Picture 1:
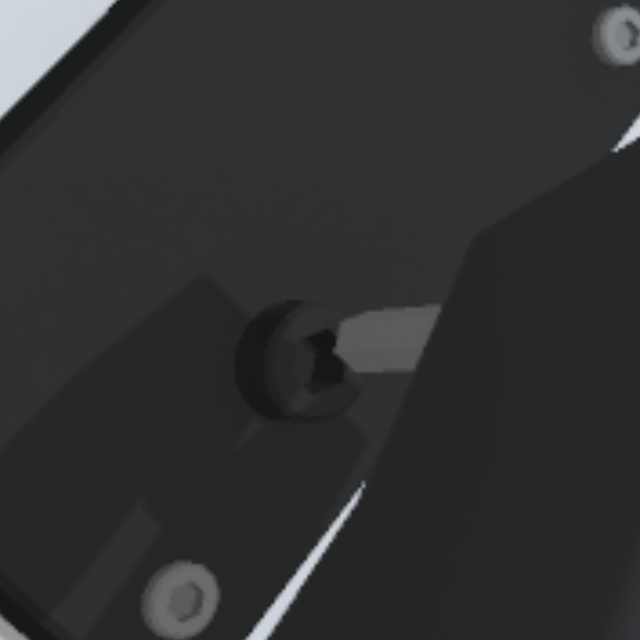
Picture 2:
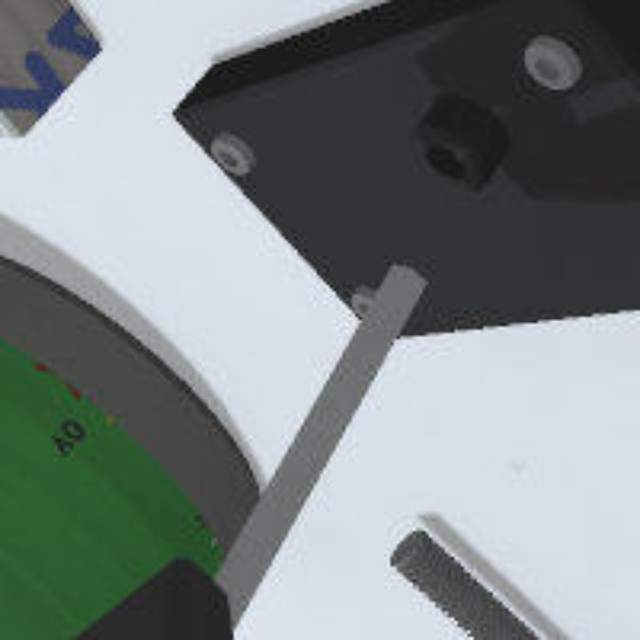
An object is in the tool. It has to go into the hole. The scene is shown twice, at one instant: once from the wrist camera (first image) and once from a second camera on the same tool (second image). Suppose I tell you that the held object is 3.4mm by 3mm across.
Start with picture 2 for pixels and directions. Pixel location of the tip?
(409,276)
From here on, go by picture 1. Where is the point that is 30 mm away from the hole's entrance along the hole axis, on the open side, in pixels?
(602,373)
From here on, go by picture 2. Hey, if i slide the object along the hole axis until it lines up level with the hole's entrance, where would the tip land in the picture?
(473,188)
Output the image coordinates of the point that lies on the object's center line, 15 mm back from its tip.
(320,434)
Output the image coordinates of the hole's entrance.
(444,163)
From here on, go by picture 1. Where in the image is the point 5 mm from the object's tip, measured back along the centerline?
(396,339)
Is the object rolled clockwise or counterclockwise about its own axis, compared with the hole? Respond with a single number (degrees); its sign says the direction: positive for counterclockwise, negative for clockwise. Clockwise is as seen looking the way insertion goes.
-1.1
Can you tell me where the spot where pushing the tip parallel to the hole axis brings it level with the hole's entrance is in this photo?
(281,339)
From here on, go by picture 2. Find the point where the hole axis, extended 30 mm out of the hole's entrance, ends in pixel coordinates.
(229,449)
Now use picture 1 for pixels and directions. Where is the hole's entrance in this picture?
(321,361)
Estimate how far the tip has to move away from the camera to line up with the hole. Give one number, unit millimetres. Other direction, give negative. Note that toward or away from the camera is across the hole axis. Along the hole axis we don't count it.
2.8
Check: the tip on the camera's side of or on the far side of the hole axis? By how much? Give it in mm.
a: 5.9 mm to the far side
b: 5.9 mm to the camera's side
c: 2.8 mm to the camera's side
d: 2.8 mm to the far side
c
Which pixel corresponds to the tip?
(360,341)
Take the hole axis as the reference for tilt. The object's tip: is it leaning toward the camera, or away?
away
